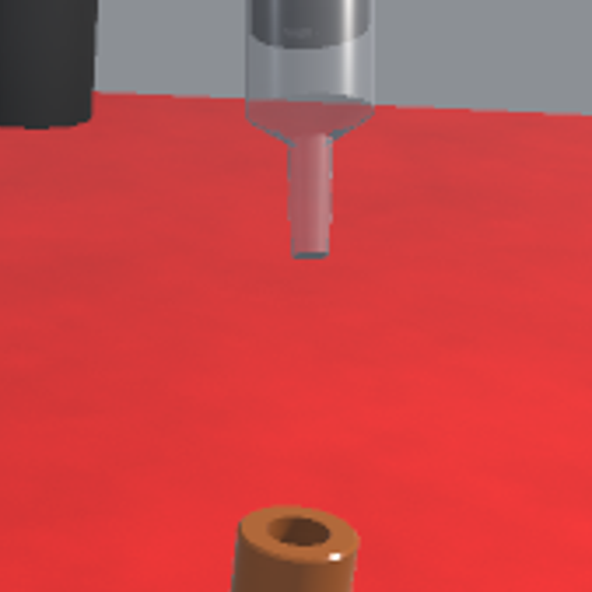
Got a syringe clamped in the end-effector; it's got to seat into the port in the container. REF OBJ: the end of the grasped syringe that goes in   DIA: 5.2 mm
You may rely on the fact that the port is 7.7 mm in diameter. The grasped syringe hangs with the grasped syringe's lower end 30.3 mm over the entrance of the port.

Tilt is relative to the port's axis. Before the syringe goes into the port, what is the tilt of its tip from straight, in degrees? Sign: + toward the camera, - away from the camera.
+28°
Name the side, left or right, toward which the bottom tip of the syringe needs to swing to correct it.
left
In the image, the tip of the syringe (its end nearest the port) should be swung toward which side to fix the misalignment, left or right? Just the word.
left
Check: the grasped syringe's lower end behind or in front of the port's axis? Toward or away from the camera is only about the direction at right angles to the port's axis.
behind
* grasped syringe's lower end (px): [310, 256]
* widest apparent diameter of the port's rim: 66 px
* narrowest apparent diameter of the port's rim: 29 px
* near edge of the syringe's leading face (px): [309, 252]
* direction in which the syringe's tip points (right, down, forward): [0.01, 1.00, 0.04]
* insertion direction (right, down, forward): [-0.05, 0.85, 0.52]
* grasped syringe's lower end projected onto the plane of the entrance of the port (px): [279, 502]
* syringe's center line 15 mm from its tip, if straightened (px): [327, 116]
